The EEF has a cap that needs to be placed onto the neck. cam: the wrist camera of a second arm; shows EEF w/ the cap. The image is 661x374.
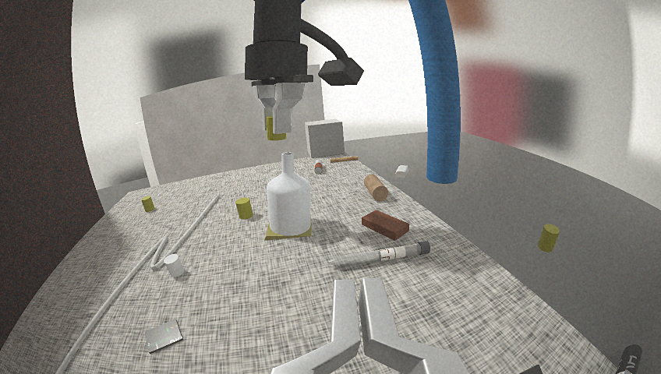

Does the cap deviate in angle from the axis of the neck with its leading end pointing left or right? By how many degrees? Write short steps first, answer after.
Leading end at (276, 138)
10 mm back along its center line: (276, 129)
If it were straight, that would be at (276, 129)
The difference has a component of 0.0 px left
At about 0.97 px/mm, that's 0.0 / 0.97 = 0.0 mm
Its tail end leans asin(0.0 / 10) = 0° that way
Answer: 0°

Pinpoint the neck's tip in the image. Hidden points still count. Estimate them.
(287, 153)

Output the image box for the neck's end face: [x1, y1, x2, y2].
[281, 152, 293, 155]

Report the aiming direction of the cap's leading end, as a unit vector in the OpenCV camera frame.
[-0.02, 0.93, 0.37]

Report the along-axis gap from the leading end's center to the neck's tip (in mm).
16.4 mm

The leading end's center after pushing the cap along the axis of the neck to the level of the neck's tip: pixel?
(277, 153)
